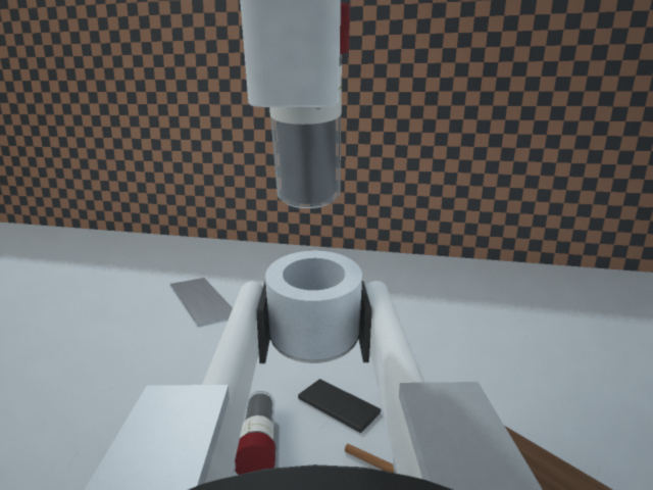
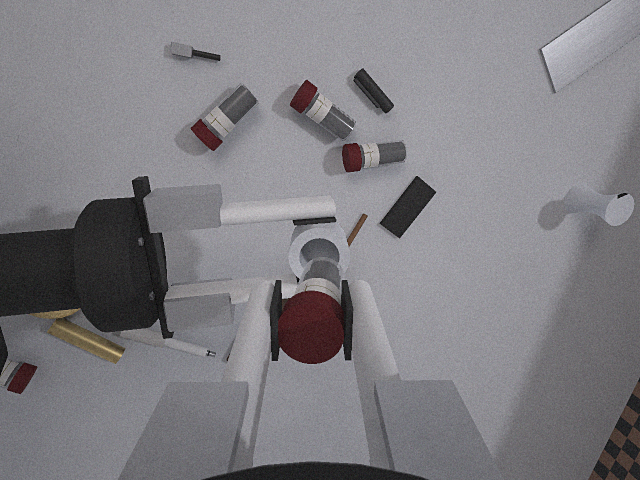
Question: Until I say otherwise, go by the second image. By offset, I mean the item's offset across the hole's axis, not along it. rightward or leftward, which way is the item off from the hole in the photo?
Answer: rightward

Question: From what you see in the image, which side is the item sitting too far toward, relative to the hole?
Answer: The right

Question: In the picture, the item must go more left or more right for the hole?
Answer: More left

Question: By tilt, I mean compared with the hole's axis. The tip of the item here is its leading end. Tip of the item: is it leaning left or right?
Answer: Right.

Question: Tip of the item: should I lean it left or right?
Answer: Left.

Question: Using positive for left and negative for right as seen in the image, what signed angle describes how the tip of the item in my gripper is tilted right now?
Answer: -7°

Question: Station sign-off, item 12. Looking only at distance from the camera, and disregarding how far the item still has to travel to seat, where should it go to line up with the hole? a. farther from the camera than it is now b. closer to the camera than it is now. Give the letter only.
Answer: a

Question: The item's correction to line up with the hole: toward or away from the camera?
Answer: Away

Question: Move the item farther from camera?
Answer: Yes
